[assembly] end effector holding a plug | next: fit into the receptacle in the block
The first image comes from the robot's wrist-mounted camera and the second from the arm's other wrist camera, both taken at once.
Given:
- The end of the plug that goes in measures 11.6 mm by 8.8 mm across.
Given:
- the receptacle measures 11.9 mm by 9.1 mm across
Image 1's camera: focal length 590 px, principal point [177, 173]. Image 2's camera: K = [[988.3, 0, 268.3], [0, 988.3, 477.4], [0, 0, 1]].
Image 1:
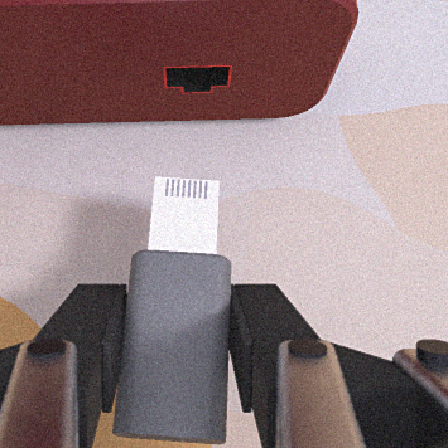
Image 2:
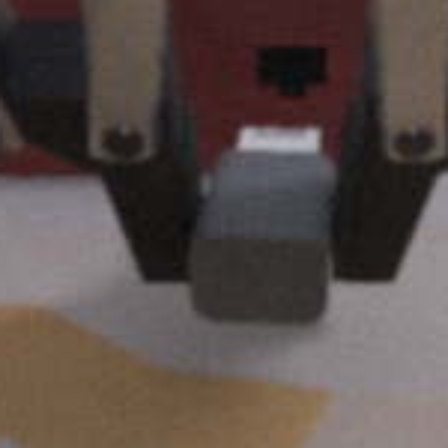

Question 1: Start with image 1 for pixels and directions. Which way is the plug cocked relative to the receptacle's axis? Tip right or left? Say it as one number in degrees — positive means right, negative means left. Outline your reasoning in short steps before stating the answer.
Tip at [186, 185]
30 mm back along its center line: [175, 350]
If it were straight, that would be at [191, 353]
The difference has a component of 15.8 px left
At about 6.08 px/mm, that's 15.8 / 6.08 = 2.6 mm
Its back end leans asin(2.6 / 30) = 5° that way, so its tip points right
Answer: 5
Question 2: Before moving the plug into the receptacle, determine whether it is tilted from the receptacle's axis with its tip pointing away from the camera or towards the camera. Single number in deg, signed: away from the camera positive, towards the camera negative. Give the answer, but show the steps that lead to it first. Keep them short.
If it were straight, the plug would be seen about 69° from end-on
It's seen about 63° from end-on
Its back end leans 69 - 63 = 6° towards the camera, so its tip points away from the camera
Answer: 6
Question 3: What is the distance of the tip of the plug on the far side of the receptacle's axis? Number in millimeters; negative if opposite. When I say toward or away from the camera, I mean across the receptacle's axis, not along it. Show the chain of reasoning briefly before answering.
Image 1: tip at [186, 185], receptacle at [197, 76]
Image 2: tip at [280, 150], receptacle at [292, 66]
Let g be the gap along the axis, d the offset away from image 1's camera, and s the offset to the right in image 1
s ≈ -2.7 mm
In image 1 it looks 19.9 mm out along the axis: 0.85 g + 0.52 d + 0.01 s = 19.9
In image 2 it looks 11.7 mm out along the axis: 0.37 g + 0.93 d + 0.07 s = 11.7
Solving: g = 20.6 mm, d = 4.6 mm
Answer: 4.6
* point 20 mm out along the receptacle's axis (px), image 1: [201, 173]
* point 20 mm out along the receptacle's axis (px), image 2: [297, 119]
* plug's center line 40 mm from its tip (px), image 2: [260, 269]
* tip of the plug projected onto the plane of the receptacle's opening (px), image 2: [277, 93]
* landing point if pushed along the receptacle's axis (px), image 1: [184, 89]
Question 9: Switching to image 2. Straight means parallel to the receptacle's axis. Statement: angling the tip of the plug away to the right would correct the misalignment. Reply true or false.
false
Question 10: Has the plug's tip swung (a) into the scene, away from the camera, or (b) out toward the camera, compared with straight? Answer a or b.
a
